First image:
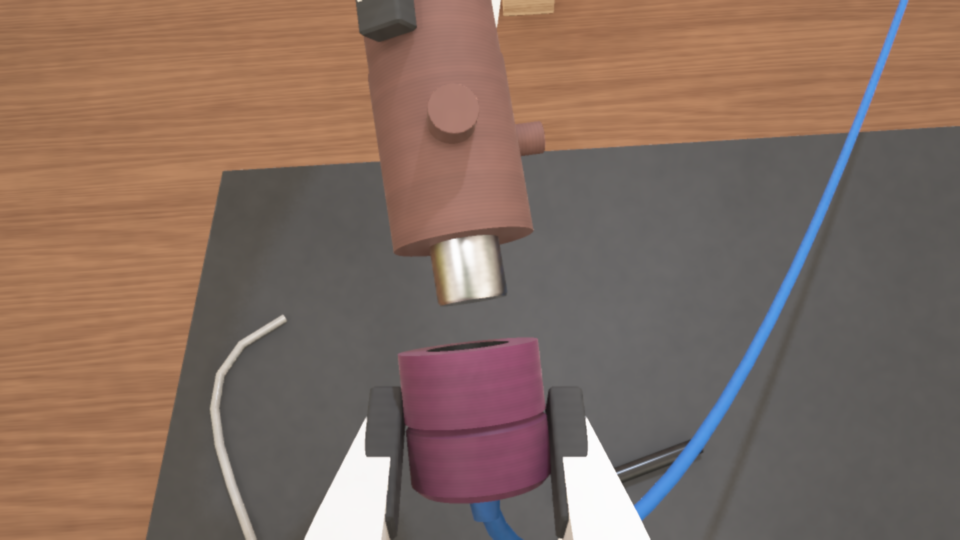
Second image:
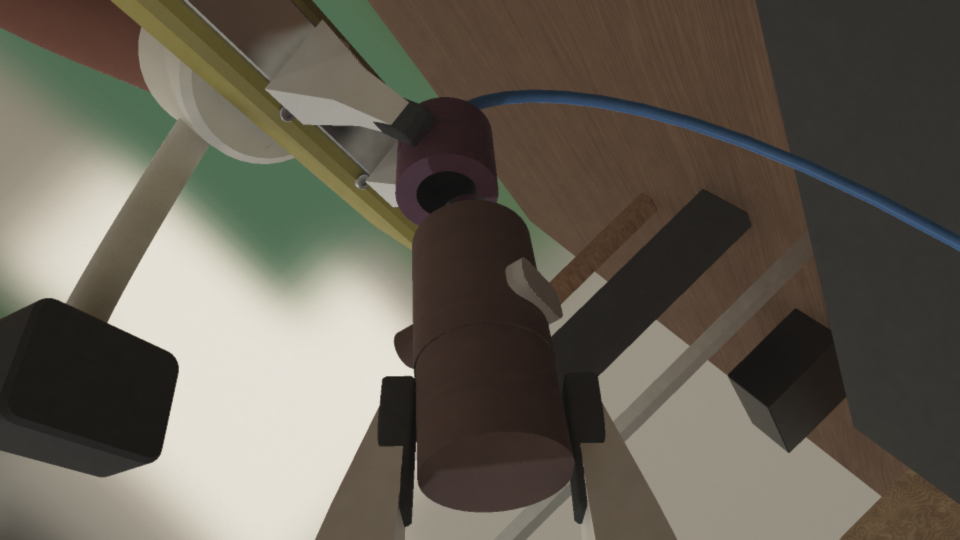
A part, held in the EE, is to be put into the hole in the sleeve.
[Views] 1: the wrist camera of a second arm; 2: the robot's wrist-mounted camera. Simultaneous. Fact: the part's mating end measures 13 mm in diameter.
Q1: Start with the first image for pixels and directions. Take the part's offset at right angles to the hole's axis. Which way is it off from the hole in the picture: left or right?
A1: Right

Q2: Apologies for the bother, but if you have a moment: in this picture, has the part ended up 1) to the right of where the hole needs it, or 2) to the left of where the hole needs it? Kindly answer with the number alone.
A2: 1

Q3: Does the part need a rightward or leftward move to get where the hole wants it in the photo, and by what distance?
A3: Leftward, 1.9 mm

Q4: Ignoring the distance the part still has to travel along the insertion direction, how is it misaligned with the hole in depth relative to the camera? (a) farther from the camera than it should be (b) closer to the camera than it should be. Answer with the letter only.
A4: a

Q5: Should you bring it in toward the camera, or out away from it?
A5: In toward the camera

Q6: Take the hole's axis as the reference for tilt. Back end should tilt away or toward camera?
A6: toward

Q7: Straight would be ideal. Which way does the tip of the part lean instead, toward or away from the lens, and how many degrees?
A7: Toward the lens, 3°

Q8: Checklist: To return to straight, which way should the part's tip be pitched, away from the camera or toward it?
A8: The tip should be pitched 3° away from the camera.

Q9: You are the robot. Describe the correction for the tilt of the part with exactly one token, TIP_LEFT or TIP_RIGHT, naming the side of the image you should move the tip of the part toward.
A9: TIP_LEFT

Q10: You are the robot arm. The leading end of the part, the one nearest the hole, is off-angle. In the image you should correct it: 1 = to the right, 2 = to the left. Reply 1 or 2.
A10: 2
